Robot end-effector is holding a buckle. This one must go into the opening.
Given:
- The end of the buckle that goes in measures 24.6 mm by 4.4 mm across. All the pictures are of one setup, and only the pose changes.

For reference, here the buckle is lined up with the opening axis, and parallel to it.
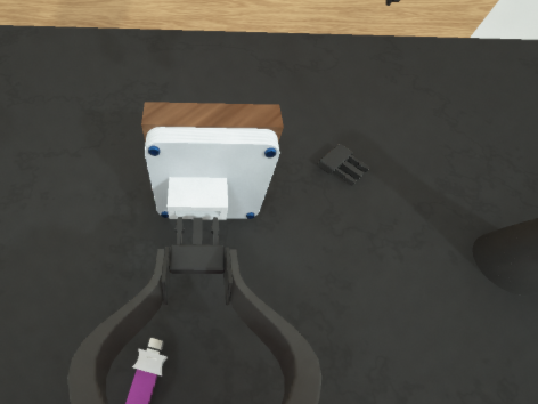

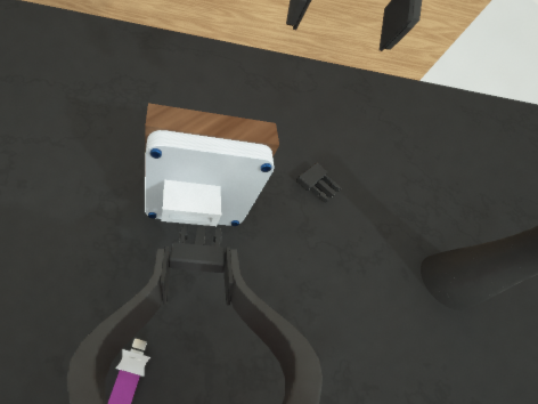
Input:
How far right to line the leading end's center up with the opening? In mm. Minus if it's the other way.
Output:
-7
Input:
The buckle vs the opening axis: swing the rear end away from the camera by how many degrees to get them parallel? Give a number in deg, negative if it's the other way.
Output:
24
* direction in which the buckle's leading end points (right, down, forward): [0.09, -0.61, 0.79]

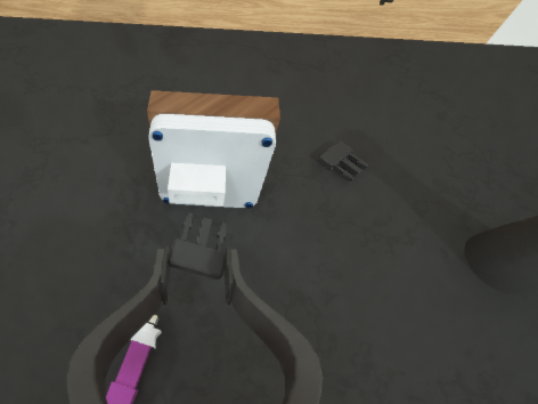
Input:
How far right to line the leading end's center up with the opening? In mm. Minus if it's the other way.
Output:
-7
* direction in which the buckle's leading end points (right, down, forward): [0.21, -0.86, 0.46]

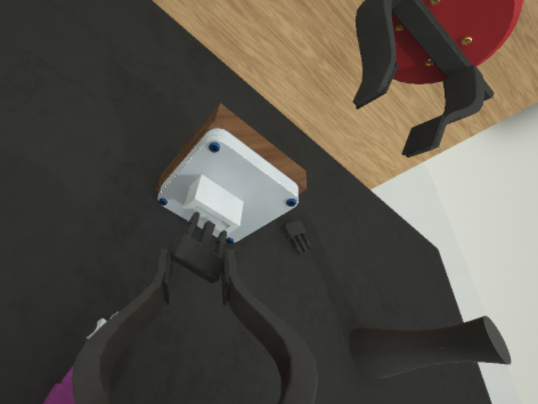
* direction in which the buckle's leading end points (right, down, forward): [0.28, -0.77, 0.57]

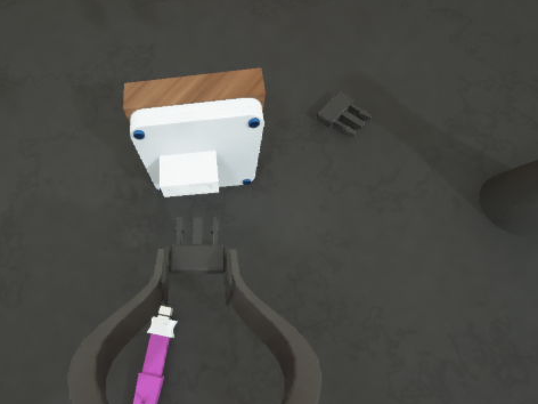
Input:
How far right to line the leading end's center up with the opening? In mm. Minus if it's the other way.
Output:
-3
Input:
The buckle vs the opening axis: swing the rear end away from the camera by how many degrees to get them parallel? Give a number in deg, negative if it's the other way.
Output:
9
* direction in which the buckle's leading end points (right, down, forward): [0.00, -0.88, 0.47]

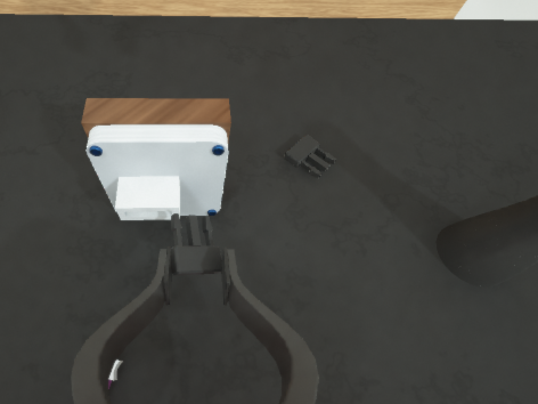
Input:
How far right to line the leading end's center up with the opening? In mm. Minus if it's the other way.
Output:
-23
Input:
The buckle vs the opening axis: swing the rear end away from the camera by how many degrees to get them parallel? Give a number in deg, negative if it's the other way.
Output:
-9
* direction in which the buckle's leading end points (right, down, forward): [-0.15, -0.95, 0.27]

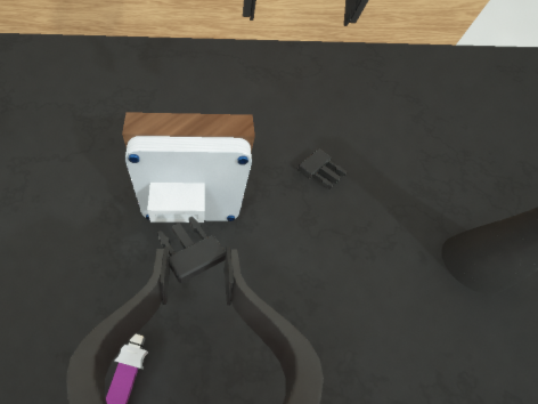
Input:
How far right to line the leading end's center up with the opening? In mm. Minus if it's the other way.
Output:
0
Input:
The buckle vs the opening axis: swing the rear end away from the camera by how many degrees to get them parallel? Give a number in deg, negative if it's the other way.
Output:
11
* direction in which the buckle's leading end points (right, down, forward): [-0.51, -0.70, 0.50]
